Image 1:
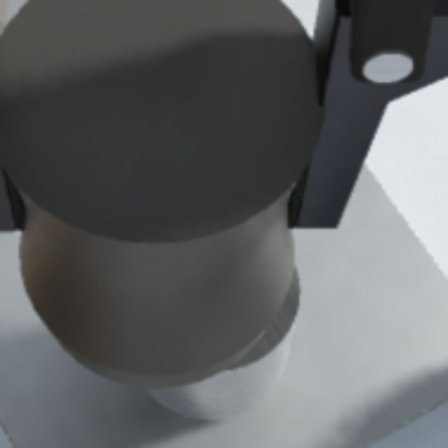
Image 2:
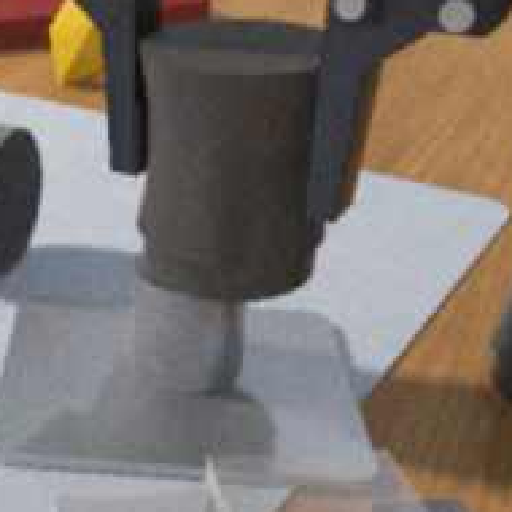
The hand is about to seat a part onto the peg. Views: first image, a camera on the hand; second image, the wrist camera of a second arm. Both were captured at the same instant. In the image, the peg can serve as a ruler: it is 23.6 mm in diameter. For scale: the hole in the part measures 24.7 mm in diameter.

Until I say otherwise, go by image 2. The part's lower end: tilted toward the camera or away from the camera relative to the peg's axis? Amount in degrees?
away, 2°
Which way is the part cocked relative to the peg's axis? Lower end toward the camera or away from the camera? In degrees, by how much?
away, 2°
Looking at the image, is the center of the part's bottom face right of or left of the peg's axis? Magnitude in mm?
right, 6.7 mm
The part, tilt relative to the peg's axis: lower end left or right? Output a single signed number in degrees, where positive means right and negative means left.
2
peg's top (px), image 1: (213, 289)
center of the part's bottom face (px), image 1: (157, 276)
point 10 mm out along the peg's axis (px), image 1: (215, 259)
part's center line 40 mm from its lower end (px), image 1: (154, 104)
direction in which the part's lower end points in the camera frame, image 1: [0.00, 0.37, 0.93]
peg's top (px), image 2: (191, 266)
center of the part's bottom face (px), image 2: (227, 260)
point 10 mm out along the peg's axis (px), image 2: (195, 221)
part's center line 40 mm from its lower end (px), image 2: (241, 57)
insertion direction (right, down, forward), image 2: [0.00, 0.90, 0.44]
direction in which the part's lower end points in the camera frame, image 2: [0.04, 0.88, 0.47]
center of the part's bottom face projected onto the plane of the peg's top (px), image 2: (225, 278)
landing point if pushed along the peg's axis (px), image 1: (158, 287)
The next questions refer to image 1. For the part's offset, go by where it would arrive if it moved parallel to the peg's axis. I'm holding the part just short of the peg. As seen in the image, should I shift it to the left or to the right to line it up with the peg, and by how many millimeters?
To the right, 7.5 mm
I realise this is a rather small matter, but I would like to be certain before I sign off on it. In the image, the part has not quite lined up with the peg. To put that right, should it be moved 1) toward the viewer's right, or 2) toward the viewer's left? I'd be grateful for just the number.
1
